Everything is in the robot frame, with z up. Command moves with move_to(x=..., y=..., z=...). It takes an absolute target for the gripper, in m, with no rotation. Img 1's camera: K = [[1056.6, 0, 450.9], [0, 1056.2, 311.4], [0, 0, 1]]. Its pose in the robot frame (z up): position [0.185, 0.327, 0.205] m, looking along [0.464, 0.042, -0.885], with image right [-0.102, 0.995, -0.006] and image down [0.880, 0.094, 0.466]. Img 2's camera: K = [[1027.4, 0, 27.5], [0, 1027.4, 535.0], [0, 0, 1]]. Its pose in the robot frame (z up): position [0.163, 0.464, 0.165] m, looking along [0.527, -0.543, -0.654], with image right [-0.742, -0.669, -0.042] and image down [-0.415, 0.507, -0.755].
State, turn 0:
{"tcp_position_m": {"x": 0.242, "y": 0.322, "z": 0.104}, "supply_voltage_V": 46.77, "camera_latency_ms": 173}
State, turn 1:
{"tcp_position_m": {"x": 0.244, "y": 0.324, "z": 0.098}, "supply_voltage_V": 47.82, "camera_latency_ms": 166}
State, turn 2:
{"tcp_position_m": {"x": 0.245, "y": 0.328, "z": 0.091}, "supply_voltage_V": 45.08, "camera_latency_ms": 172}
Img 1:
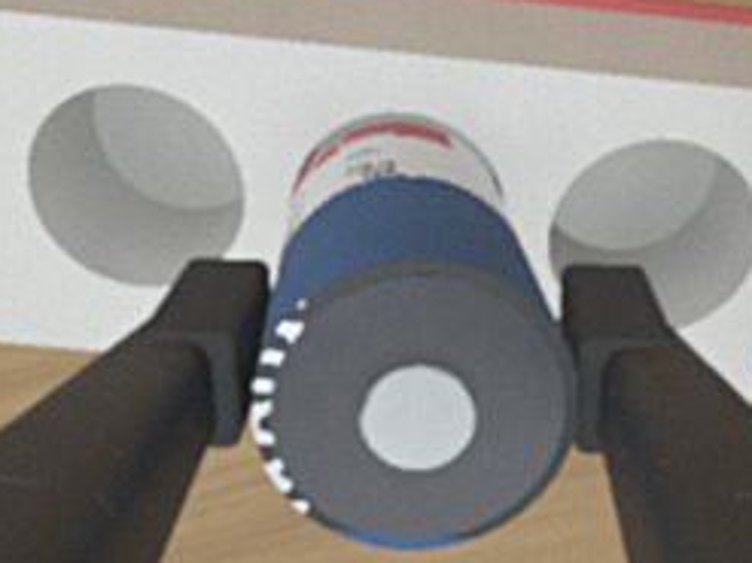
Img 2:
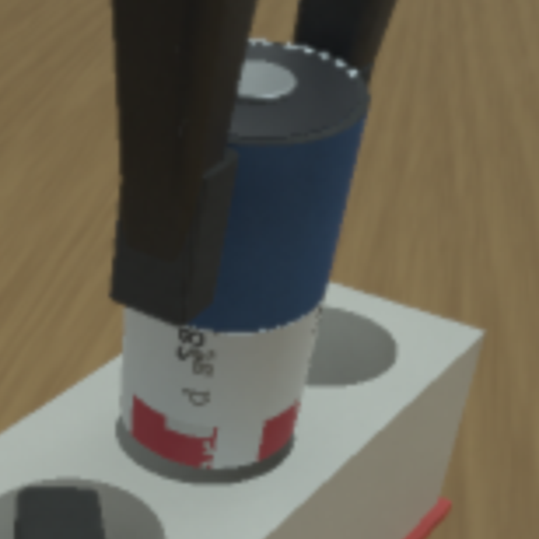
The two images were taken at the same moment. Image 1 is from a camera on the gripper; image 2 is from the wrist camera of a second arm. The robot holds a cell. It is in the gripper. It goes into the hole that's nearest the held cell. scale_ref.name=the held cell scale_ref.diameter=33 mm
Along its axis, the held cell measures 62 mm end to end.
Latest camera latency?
172 ms
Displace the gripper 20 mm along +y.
move_to(x=0.245, y=0.348, z=0.091)
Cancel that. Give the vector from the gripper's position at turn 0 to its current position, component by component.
{"x": 0.003, "y": 0.006, "z": -0.013}
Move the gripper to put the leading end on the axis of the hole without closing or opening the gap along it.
move_to(x=0.245, y=0.328, z=0.091)
